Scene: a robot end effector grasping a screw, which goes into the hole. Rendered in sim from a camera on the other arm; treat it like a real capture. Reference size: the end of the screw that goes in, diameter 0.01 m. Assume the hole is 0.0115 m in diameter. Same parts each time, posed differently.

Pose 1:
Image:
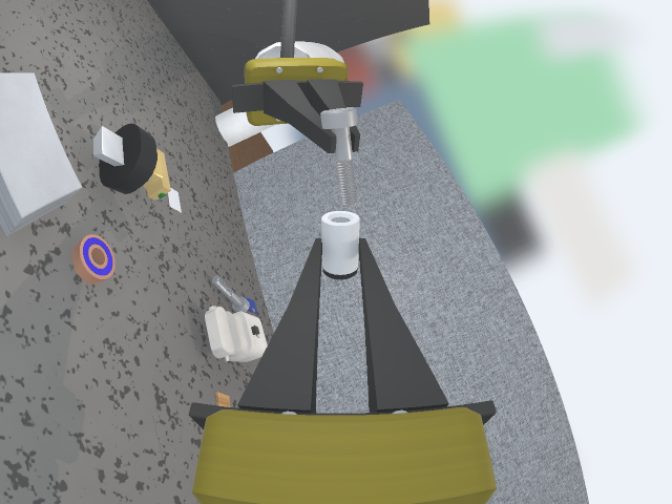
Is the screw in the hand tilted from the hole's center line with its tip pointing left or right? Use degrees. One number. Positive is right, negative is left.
7
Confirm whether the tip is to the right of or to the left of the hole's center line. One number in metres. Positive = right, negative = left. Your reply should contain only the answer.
0.0050
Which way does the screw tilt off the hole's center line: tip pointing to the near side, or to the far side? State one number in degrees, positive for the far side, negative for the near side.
2

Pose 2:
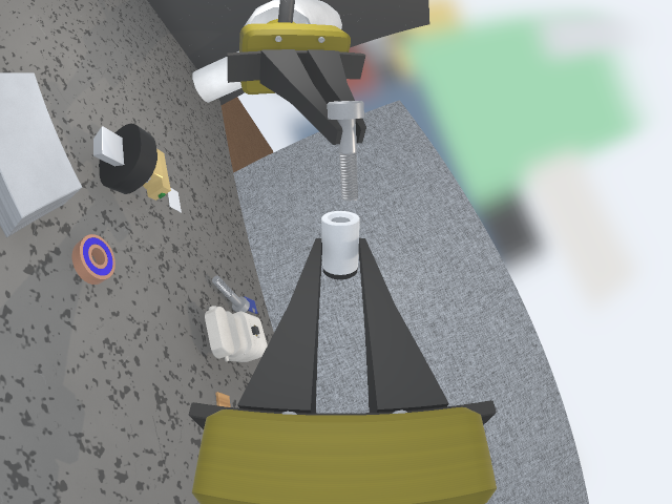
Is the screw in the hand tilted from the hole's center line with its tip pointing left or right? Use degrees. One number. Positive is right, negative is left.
3
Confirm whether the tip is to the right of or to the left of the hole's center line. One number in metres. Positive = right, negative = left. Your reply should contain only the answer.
0.0053
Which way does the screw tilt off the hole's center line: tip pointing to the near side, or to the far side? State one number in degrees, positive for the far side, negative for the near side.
1

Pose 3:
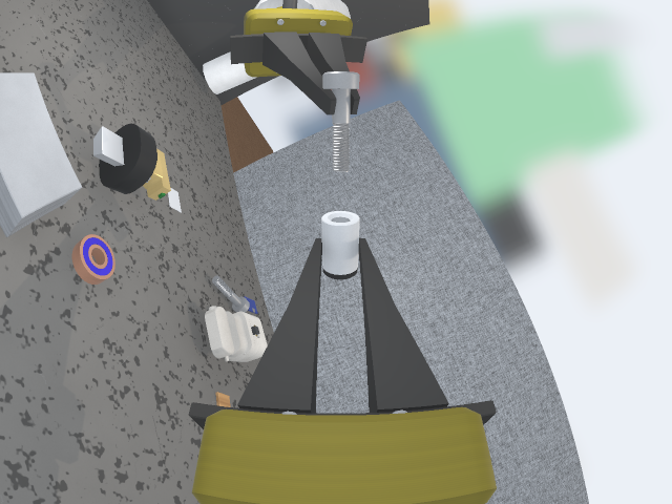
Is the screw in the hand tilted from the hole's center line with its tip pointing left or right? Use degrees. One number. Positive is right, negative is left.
0
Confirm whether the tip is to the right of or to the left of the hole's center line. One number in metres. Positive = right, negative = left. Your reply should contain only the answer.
0.0000
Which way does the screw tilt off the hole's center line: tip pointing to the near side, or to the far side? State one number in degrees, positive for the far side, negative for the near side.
0
